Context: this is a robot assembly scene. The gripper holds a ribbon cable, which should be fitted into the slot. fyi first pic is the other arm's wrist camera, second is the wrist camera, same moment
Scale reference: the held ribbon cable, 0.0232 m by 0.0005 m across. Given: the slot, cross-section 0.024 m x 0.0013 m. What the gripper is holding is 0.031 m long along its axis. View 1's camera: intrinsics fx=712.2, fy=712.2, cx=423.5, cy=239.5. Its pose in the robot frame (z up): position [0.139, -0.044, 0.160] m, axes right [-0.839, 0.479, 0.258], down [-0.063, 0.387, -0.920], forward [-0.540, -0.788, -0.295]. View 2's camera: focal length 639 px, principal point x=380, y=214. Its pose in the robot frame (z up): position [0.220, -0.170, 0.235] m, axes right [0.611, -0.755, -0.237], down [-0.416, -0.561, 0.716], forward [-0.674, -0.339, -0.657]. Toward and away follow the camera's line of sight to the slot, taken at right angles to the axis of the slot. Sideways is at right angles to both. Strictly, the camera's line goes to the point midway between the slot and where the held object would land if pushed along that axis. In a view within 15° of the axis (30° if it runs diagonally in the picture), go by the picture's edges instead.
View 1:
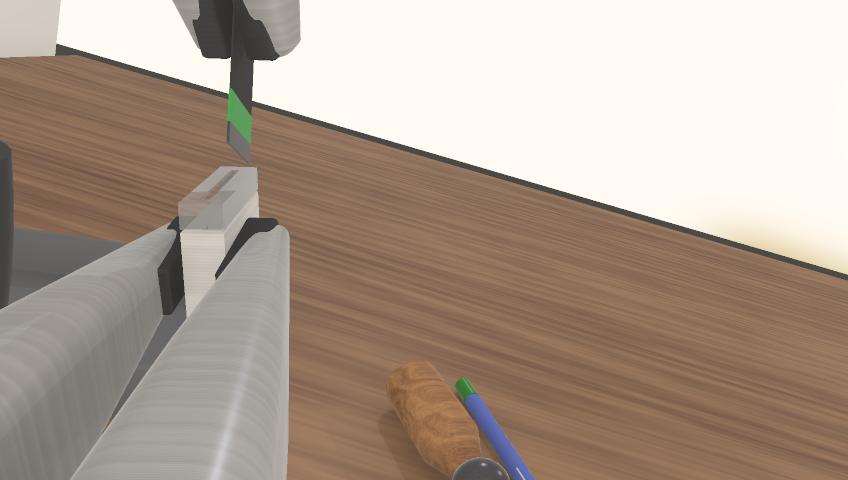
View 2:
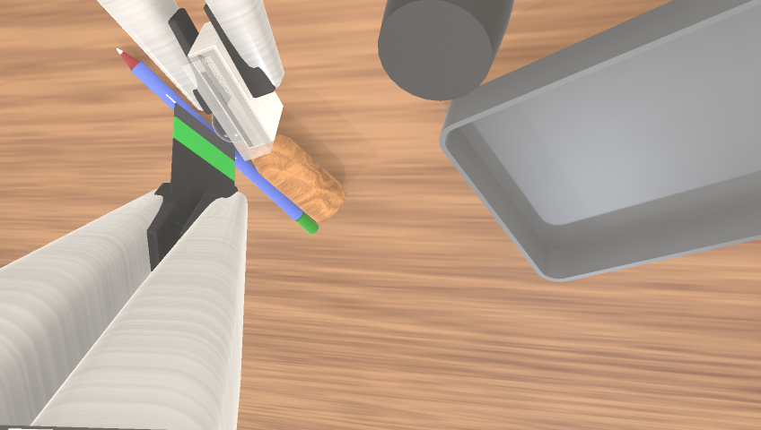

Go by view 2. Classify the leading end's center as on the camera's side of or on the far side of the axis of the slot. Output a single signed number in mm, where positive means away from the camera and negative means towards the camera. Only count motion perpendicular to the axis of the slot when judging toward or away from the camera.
+2.3

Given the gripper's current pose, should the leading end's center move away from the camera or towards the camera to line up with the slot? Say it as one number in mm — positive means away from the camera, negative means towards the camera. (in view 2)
-2.3

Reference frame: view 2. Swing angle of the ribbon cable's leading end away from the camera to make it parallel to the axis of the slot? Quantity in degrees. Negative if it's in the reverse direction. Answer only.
+15.1

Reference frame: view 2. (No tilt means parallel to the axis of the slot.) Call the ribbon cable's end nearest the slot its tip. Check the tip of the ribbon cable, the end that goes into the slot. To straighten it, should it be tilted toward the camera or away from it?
Away from it

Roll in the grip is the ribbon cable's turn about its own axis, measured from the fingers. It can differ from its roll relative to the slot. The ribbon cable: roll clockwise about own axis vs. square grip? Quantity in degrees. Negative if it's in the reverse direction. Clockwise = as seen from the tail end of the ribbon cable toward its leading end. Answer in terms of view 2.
-26.7
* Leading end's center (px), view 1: x=239, y=153
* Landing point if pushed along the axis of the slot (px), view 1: x=240, y=185
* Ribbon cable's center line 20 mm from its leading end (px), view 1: x=243, y=54
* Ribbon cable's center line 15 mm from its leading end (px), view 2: x=205, y=178
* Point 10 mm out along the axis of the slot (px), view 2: x=220, y=134
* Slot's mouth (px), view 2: x=228, y=111
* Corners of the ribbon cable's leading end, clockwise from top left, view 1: x=227, y=143, x=229, y=143, x=249, y=163, x=247, y=162
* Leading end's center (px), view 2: x=206, y=127

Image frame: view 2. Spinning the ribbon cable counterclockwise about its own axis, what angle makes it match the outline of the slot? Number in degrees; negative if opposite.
-3.0
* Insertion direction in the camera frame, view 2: [0.03, -0.67, 0.74]
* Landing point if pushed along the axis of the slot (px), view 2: x=212, y=113

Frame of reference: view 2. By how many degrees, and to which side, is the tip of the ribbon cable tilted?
15.9° to the left

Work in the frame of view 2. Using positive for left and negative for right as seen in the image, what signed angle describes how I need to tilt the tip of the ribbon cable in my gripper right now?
-15.9°
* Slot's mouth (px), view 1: x=221, y=183

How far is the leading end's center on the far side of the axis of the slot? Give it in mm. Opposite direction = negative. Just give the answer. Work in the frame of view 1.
-2.1

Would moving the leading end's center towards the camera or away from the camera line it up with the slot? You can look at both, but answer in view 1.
Away
